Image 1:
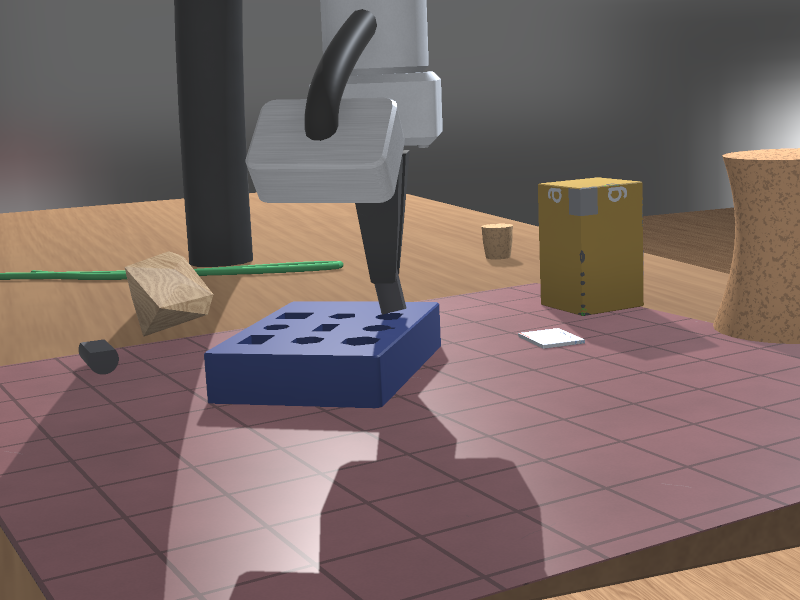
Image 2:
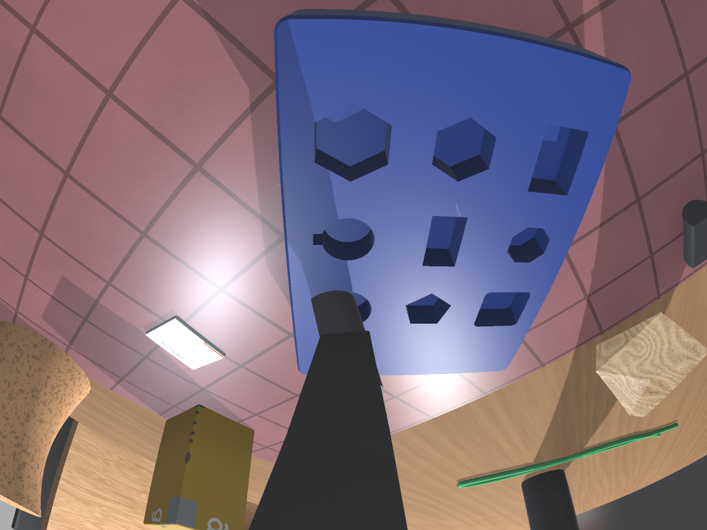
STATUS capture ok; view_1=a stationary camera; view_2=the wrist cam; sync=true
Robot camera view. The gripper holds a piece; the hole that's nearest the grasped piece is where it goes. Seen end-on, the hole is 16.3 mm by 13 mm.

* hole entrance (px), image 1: (391, 316)
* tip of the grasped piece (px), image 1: (396, 311)
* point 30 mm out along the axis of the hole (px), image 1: (388, 257)
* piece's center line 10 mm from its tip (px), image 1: (392, 291)
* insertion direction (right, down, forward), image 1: [0.05, 0.98, 0.19]
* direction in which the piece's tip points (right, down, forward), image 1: [0.23, 0.97, 0.00]
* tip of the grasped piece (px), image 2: (329, 307)
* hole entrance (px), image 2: (344, 310)
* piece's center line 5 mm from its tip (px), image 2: (333, 321)
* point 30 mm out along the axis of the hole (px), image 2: (345, 395)
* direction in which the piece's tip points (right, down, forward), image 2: [-0.25, -0.74, 0.63]
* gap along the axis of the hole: 4.0 mm
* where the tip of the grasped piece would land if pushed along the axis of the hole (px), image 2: (330, 297)
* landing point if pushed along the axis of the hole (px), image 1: (397, 318)

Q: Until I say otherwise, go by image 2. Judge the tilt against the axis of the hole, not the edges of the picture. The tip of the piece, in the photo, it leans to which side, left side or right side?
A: left

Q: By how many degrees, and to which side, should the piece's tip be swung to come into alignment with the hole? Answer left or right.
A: 13 degrees, right

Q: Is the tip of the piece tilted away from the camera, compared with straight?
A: No

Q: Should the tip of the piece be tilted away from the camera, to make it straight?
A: Yes

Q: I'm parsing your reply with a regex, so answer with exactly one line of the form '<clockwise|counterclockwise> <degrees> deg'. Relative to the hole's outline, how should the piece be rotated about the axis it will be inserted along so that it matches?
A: clockwise 10 deg

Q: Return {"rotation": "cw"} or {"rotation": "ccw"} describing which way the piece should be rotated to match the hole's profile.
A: {"rotation": "cw"}

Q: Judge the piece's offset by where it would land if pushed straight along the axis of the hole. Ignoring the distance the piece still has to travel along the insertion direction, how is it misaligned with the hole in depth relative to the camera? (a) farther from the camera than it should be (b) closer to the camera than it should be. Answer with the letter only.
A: b

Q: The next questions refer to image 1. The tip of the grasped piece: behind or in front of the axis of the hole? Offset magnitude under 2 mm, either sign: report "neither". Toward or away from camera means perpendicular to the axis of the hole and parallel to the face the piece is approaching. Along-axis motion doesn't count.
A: in front

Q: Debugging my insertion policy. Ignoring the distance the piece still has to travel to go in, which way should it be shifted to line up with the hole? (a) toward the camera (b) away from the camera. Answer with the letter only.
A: b

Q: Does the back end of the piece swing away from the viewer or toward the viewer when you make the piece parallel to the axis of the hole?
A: toward

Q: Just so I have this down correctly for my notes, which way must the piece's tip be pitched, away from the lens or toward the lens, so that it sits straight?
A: Away
